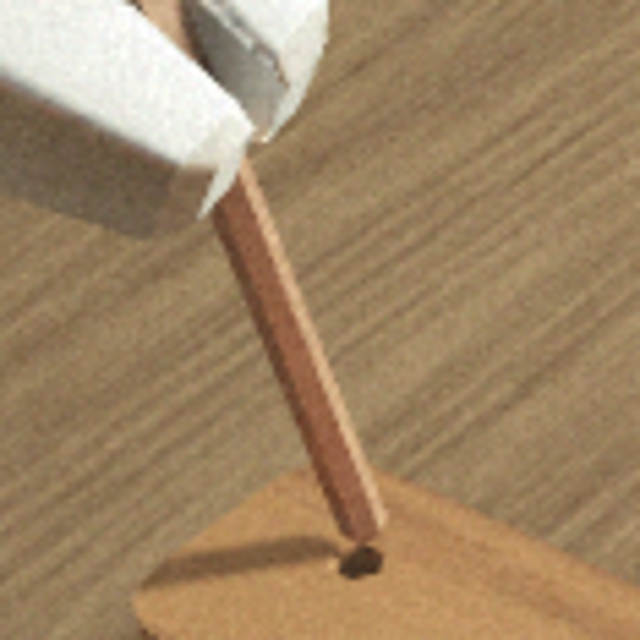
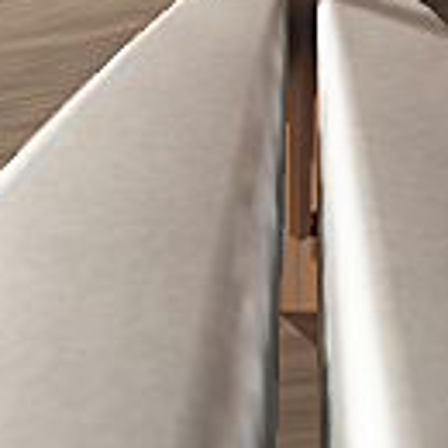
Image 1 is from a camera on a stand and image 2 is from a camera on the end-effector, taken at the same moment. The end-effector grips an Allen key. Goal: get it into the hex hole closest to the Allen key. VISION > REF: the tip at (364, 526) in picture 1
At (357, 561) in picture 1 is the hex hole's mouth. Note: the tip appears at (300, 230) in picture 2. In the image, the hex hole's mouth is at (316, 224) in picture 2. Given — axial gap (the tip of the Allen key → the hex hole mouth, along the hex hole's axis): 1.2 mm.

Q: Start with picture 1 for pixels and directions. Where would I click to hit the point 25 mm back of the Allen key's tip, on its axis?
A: (273, 298)

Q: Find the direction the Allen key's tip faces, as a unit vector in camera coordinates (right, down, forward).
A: [0.17, 0.42, 0.89]

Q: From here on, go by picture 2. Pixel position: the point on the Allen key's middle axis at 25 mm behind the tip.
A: (301, 136)

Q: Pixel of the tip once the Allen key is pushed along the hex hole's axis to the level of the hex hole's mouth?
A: (302, 233)

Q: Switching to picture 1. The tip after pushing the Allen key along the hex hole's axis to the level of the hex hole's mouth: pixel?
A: (365, 541)

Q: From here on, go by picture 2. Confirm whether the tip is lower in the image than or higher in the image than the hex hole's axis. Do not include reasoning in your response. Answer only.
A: lower

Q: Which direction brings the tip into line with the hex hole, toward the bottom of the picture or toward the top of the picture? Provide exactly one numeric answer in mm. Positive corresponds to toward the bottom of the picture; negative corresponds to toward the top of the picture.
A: -0.8

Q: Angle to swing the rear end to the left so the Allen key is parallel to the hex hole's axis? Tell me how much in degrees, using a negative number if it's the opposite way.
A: 19.9

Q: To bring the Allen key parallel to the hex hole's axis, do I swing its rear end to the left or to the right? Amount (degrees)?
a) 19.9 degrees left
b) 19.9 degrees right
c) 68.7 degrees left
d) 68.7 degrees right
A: a

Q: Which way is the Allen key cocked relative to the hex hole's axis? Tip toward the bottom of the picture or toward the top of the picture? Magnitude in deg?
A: 2.9 degrees down

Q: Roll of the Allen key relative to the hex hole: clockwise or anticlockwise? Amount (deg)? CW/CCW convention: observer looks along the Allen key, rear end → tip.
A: Unclear from this view: somewhere between 26.0 degrees clockwise and 6.0 degrees anticlockwise. I'd look again from closer, or from another side.

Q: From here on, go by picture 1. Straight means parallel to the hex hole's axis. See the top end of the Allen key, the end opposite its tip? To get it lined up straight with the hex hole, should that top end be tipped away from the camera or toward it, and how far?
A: Away from the camera, 17.3 degrees.

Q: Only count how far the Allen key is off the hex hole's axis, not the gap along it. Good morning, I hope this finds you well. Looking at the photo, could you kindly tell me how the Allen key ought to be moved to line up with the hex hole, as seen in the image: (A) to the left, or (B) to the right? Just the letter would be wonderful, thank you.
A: A

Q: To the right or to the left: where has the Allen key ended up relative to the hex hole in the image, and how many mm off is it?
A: To the right, 0.7 mm
